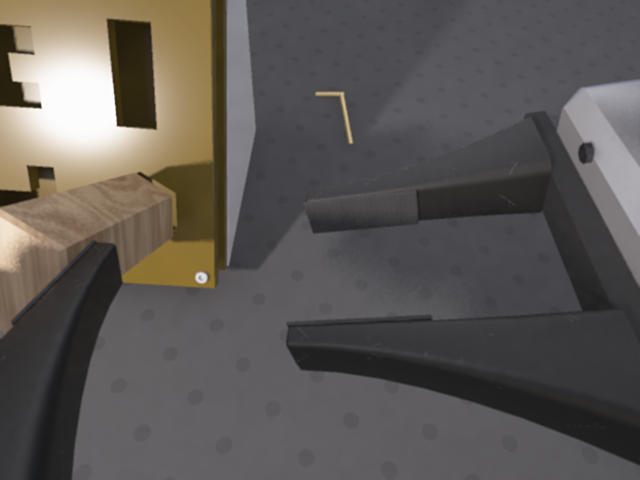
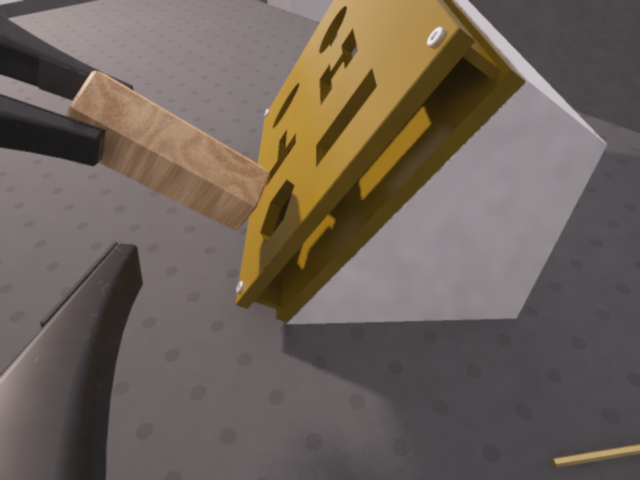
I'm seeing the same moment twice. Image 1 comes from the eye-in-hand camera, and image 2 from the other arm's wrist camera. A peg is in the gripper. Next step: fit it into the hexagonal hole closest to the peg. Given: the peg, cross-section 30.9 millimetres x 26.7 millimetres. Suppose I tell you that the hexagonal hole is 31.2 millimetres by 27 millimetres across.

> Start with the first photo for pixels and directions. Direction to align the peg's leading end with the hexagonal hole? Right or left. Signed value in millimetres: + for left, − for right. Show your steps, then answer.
Tip at (137, 213), hexagonal hole at (142, 209)
Gap along the axis ≈ 12.8 mm
Pushed straight in, it lands at (150, 204)
Its miss has a component of 8.6 px right
Scale that way ≈ 2.48 px/mm
Offset = 8.6 / 2.48 = 3.5 mm
Final answer: 3.5

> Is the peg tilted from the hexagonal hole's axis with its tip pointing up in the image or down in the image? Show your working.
Tip at (137, 213)
50 mm back along its center line: (55, 254)
If it were straight, that would be at (59, 267)
The difference has a component of 13.6 px up in the image
At about 3.64 px/mm, that's 13.6 / 3.64 = 3.7 mm
Its back end leans asin(3.7 / 50) = 4° that way, so its tip points down in the image
Final answer: Down

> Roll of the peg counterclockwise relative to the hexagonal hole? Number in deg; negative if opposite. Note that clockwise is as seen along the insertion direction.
0

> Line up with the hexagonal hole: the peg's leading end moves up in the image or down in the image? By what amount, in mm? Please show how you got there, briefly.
Tip at (137, 213), hexagonal hole at (142, 209)
Gap along the axis ≈ 12.8 mm
Pushed straight in, it lands at (150, 204)
Its miss has a component of 4.9 px up in the image
Scale that way ≈ 2.42 px/mm
Offset = 4.9 / 2.42 = 2.0 mm
Final answer: 2.0 mm down

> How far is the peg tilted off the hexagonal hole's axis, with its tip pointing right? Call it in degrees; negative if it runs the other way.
1
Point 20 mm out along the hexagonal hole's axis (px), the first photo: (120, 224)
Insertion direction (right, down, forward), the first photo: [0.00, -0.34, 0.94]
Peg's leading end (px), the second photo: (251, 199)
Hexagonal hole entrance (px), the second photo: (276, 210)
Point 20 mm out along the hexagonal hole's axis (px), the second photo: (233, 190)
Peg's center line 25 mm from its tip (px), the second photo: (194, 168)
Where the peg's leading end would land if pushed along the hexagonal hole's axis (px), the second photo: (278, 211)
